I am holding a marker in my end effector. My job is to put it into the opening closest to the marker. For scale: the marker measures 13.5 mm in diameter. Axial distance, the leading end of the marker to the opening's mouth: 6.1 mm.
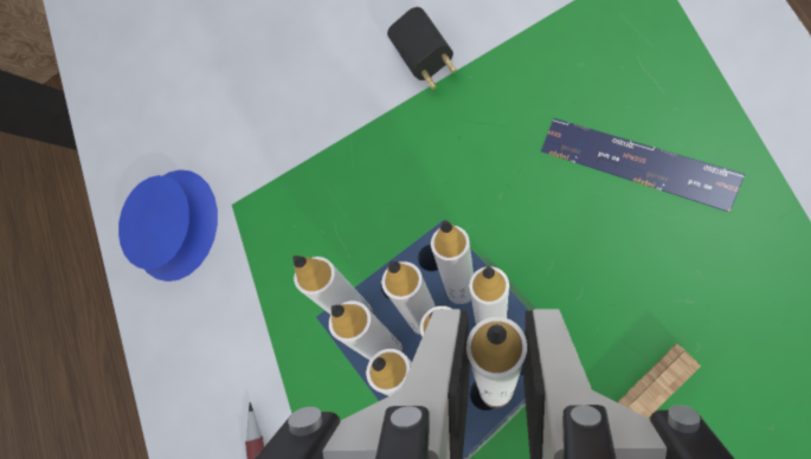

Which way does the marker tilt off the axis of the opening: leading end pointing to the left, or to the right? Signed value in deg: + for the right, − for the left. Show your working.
Leading end at (496, 390)
50 mm back along its center line: (496, 374)
If it were straight, that would be at (496, 374)
The difference has a component of 0.0 px to the left
At about 3.17 px/mm, that's 0.0 / 3.17 = 0.0 mm
Its rear end leans asin(0.0 / 50) = 0° that way
Answer: 0
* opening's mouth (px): (486, 392)
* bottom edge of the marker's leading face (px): (496, 405)
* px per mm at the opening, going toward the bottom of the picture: 2.5
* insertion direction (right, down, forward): [-0.03, 0.41, 0.91]
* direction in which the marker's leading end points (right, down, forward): [-0.03, 0.41, 0.91]
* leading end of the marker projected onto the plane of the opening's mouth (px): (496, 392)
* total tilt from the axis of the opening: 0 degrees
